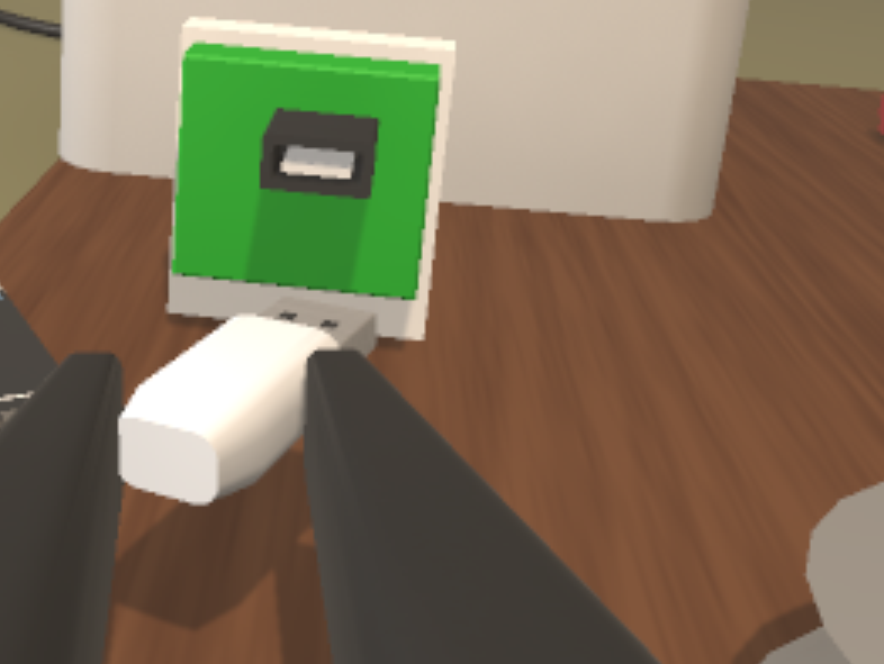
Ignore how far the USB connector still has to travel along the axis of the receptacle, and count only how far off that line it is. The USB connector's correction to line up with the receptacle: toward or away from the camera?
Toward

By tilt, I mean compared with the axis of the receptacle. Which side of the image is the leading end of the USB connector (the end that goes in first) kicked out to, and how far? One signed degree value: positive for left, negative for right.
-20°

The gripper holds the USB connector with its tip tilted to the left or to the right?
The tip is tilted to the right.

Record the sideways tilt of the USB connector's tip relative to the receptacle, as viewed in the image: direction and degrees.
Right, 20°

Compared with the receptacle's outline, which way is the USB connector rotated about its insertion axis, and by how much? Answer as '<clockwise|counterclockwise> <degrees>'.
counterclockwise 4

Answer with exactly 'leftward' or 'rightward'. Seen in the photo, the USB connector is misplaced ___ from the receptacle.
rightward
